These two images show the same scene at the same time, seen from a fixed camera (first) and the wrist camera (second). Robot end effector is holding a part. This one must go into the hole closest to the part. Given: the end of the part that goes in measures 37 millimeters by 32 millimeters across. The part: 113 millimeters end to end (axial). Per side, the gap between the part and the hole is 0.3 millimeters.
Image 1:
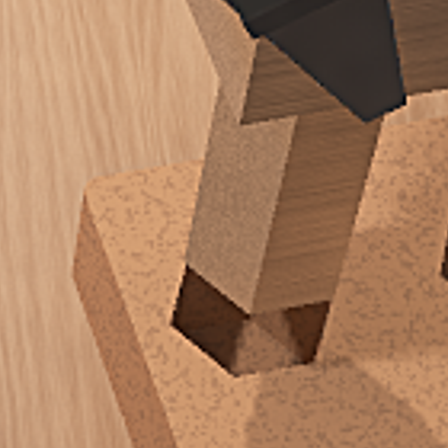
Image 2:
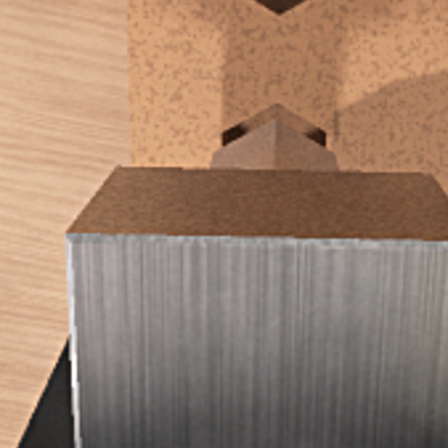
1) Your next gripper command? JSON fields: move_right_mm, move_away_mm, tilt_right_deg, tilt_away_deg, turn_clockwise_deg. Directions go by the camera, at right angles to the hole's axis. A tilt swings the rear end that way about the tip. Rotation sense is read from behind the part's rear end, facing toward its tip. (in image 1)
{"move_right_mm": 0.0, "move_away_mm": -0.3, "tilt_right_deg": 0, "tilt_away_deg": 0, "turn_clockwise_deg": 0}
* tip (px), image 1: (266, 247)
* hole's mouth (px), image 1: (251, 309)
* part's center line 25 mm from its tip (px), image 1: (283, 175)
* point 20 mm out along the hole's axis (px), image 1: (264, 255)
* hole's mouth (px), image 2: (275, 165)
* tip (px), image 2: (274, 185)
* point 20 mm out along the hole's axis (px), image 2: (275, 183)
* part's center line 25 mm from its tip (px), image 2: (273, 215)
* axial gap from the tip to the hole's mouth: 2.3 cm
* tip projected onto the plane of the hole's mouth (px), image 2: (274, 164)
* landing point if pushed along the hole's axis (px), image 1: (251, 308)
